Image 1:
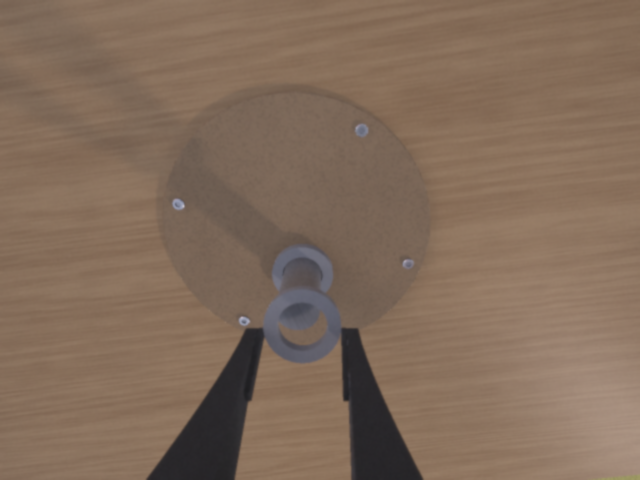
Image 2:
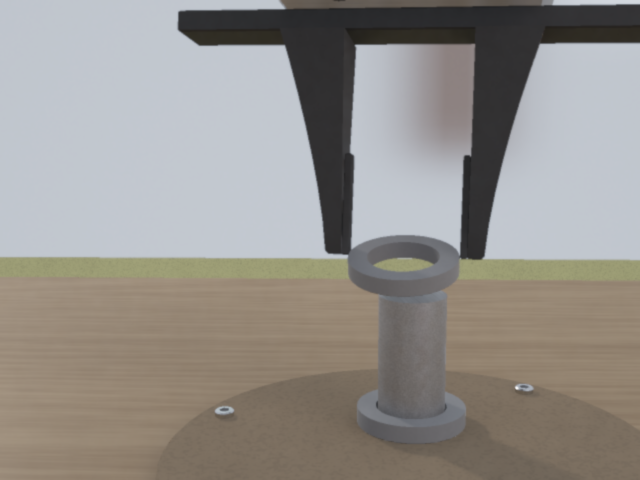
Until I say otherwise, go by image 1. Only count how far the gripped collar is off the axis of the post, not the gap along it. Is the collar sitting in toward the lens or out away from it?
out

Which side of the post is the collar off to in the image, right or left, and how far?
Right, 3 mm

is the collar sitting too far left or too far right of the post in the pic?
too far right

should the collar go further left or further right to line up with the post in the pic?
further left

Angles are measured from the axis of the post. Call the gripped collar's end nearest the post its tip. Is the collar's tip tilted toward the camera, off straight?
No.
